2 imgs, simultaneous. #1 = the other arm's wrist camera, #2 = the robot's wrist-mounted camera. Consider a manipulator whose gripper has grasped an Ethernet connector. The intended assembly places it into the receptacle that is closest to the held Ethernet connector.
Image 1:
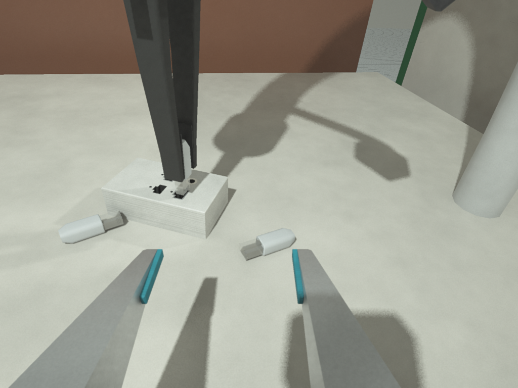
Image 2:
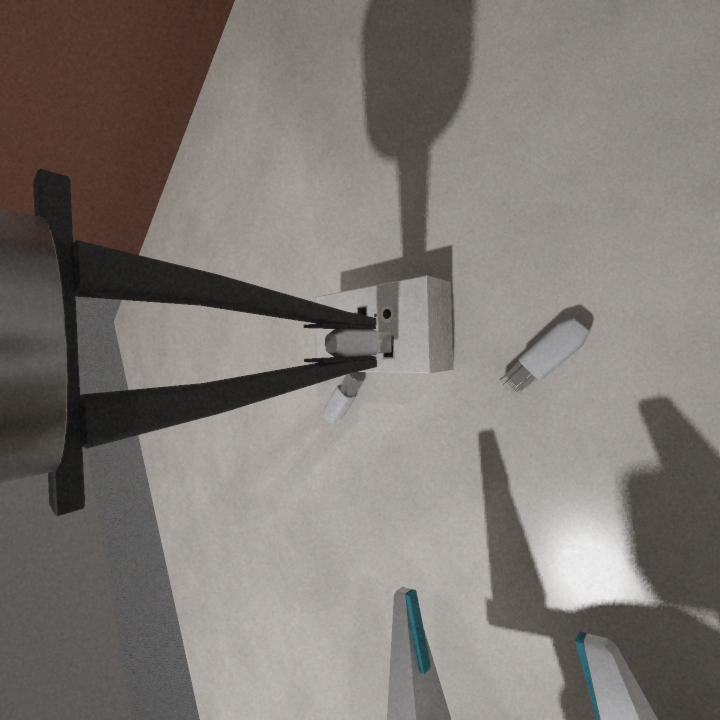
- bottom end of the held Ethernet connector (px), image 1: (183, 190)
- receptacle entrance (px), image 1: (181, 194)
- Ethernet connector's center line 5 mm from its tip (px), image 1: (182, 185)
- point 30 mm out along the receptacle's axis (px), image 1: (178, 162)
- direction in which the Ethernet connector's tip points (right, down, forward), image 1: [-0.06, 0.79, 0.61]
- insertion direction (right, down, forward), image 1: [-0.07, 0.80, 0.60]
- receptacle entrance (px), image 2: (388, 347)
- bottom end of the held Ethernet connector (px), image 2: (386, 342)
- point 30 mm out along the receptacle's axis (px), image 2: (353, 348)
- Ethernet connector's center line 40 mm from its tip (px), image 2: (337, 343)
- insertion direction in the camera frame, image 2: [0.65, -0.04, 0.76]
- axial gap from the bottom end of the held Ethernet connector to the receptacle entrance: 1.4 mm
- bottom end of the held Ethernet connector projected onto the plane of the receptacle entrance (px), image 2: (388, 342)
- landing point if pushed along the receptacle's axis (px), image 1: (183, 192)

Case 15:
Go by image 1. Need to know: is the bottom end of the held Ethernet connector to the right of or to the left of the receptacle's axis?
right

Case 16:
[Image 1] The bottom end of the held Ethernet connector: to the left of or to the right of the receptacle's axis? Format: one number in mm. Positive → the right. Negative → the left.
1.9

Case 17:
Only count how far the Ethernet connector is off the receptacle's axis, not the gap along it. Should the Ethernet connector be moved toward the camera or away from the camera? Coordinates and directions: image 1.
toward the camera

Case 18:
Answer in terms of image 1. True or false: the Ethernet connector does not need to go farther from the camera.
True

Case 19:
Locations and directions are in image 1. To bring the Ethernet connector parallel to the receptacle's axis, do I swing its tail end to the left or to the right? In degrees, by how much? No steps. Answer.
0 deg

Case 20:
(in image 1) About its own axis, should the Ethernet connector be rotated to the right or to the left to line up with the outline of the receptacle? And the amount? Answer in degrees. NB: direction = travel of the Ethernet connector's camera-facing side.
right, 2 deg
